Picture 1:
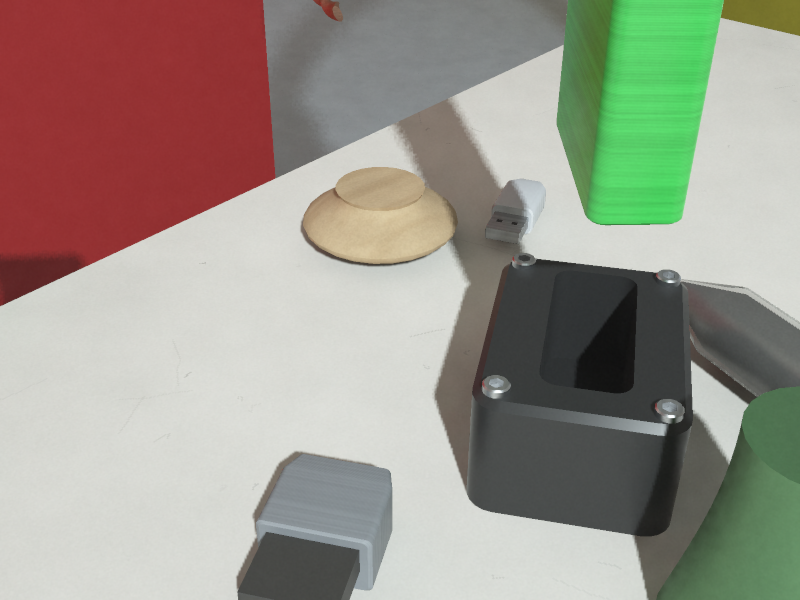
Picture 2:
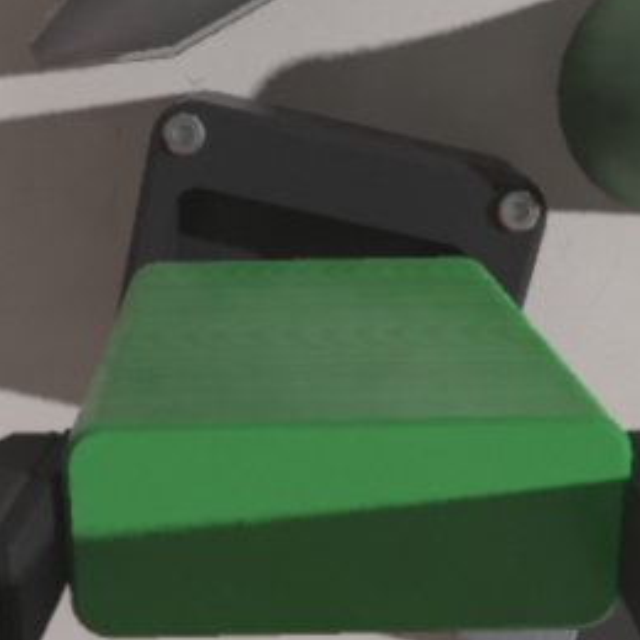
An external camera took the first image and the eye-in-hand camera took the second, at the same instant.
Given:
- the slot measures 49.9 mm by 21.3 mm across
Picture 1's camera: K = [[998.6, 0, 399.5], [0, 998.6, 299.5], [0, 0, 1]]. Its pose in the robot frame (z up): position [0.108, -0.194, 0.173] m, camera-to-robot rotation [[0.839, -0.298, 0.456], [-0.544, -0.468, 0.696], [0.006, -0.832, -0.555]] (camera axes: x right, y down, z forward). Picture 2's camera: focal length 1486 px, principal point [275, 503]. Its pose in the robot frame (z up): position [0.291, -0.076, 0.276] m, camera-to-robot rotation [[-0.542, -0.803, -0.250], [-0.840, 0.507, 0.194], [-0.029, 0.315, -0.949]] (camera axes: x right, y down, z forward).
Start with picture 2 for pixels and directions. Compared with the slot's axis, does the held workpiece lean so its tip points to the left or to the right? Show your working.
Tip at [309, 331]
50 mm back along its center line: [329, 433]
If it were straight, that would be at [306, 429]
The difference has a component of 22.5 px to the right
At about 9.53 px/mm, that's 22.5 / 9.53 = 2.4 mm
Its rear end leans asin(2.4 / 50) = 3° that way, so its tip points to the left
=> Left
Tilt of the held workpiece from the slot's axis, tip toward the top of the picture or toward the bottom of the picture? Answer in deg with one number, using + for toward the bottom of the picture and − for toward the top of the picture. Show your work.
Tip at [309, 331]
50 mm back along its center line: [329, 433]
If it were straight, that would be at [306, 429]
The difference has a component of 4.9 px toward the bottom of the picture
At about 9.19 px/mm, that's 4.9 / 9.19 = 0.5 mm
Its rear end leans asin(0.5 / 50) = 1° that way, so its tip points toward the top of the picture
=> -1
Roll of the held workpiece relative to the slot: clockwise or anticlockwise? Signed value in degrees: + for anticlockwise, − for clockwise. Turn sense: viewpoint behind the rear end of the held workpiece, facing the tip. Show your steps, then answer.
Across its tip, its midline runs from [137, 334] to [481, 328]
Matched to the slot, that would run from [140, 295] to [475, 367]
So it's rolled about 13° anticlockwise
=> 13
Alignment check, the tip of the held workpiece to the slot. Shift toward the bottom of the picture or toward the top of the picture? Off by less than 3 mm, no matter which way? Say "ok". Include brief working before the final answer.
Tip at [309, 331], slot at [313, 280]
Gap along the axis ≈ 42.6 mm
Pushed straight in, it lands at [311, 278]
Its miss has a component of 1.8 px toward the top of the picture
Scale that way ≈ 6.07 px/mm
Offset = 1.8 / 6.07 = 0.3 mm
=> ok
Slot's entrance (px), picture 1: [591, 326]
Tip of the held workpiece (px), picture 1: [614, 168]
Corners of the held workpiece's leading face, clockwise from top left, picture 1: [557, 120], [633, 119], [681, 224], [590, 225]
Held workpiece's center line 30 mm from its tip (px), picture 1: [632, 37]
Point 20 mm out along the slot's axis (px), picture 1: [601, 256]
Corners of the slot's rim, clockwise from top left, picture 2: [177, 181], [477, 250], [444, 375], [151, 309]
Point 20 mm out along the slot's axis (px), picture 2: [312, 302]
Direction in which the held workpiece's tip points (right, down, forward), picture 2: [-0.02, -0.32, 0.95]
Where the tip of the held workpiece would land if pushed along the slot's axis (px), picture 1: [592, 325]
